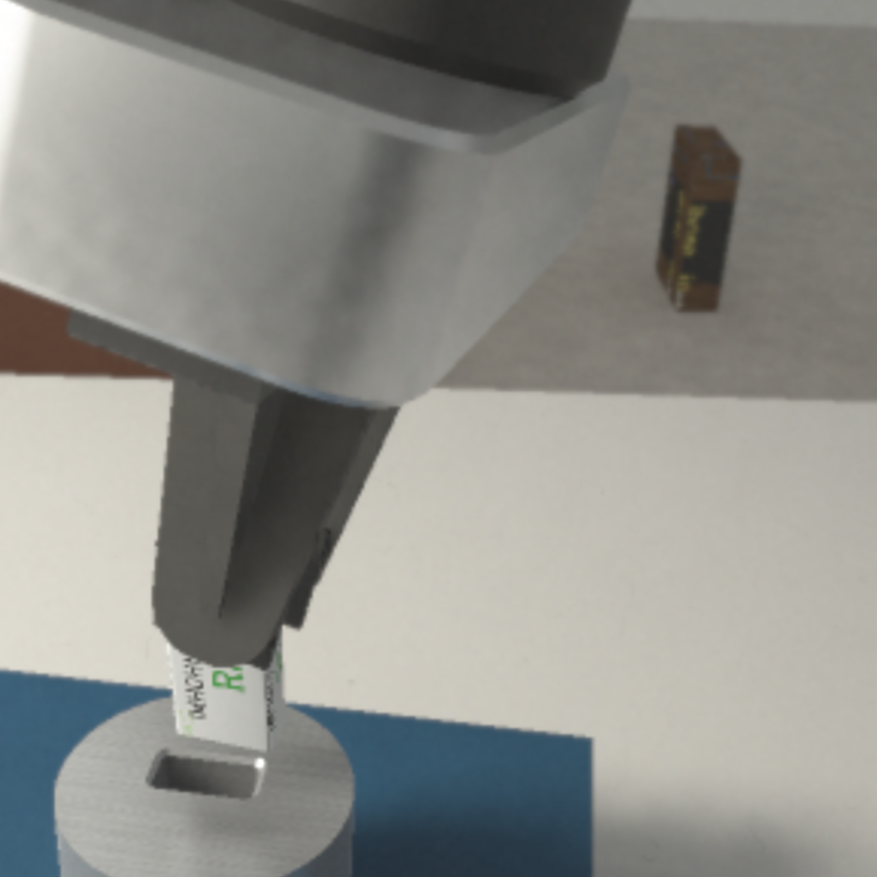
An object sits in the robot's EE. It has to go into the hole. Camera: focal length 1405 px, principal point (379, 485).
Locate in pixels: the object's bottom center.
(231, 724)
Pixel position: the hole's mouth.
(206, 772)
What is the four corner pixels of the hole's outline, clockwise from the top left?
(163, 750), (262, 762), (251, 796), (149, 783)
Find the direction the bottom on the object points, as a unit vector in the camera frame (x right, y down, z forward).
[-0.01, 0.77, 0.63]
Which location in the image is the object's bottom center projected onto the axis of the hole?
(204, 721)
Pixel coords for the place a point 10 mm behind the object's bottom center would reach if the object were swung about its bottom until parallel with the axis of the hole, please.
(230, 678)
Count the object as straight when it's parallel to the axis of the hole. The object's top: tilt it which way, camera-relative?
Away from the camera.
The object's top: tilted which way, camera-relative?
Toward the camera.
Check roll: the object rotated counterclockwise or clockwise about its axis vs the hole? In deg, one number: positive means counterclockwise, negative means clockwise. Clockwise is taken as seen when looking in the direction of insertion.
-6
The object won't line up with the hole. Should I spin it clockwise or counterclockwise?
Spin it 6° counterclockwise.
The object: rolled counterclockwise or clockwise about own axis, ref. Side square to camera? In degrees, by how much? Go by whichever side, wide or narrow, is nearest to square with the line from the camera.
22° clockwise
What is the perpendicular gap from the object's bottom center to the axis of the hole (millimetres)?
5
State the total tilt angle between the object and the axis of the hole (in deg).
10
